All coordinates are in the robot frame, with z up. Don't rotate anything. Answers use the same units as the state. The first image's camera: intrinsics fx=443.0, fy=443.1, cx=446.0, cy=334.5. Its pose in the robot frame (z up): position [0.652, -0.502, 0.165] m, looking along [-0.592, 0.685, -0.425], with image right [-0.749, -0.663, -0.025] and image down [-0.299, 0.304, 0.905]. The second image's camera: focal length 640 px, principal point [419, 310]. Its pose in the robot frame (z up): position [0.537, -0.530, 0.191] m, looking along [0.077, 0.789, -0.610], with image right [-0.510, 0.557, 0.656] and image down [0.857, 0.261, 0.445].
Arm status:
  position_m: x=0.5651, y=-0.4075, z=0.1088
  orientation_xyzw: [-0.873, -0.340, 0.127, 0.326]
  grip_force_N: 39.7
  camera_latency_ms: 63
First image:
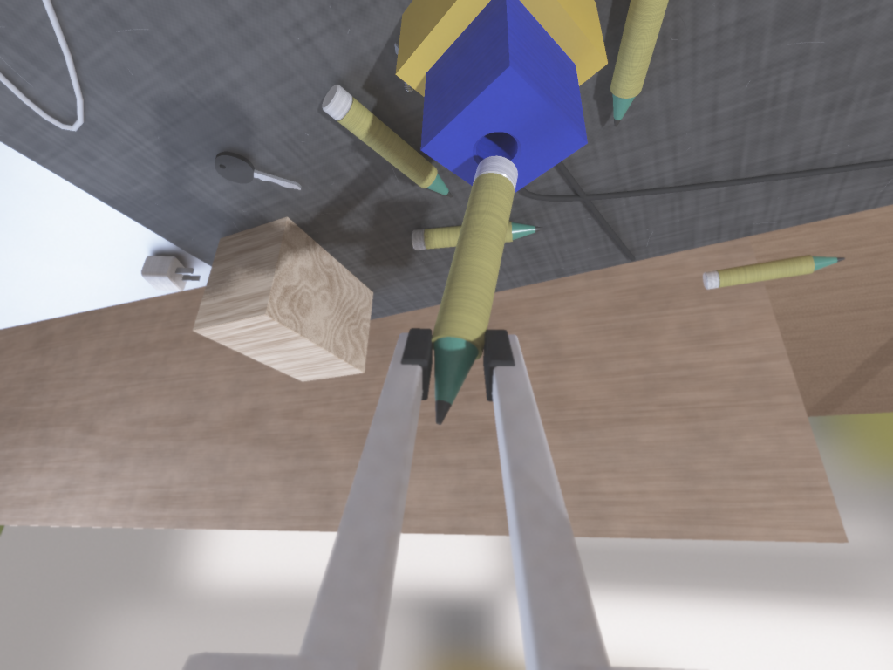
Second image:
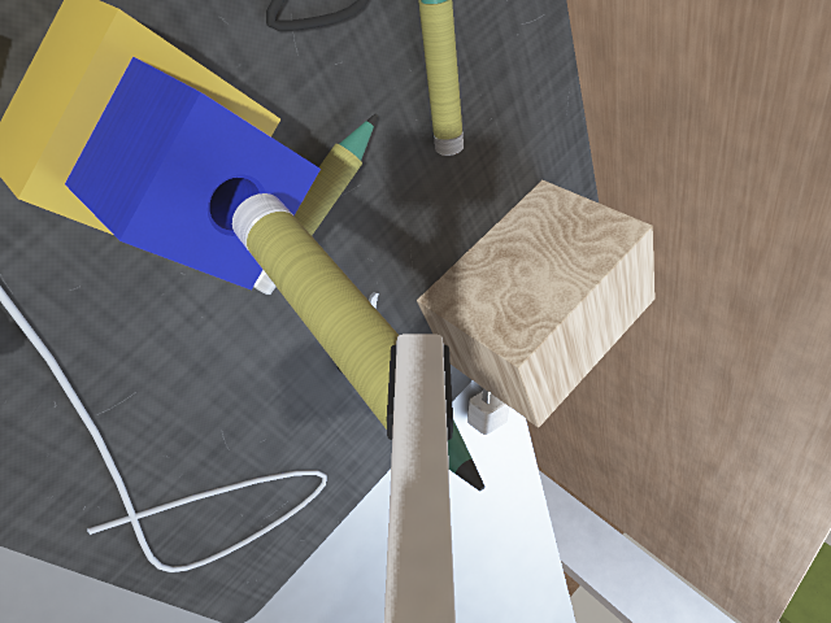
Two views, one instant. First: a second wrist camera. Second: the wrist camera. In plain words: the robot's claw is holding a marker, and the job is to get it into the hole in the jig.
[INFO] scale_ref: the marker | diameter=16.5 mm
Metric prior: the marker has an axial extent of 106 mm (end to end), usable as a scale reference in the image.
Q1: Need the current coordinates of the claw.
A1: x=0.5651, y=-0.4075, z=0.1088
